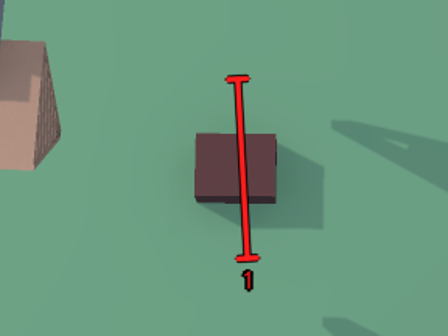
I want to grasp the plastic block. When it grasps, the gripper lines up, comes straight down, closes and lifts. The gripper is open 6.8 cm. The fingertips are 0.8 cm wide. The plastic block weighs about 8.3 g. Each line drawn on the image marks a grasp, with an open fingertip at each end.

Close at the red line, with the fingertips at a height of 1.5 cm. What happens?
The fingers miss it, and close on air.
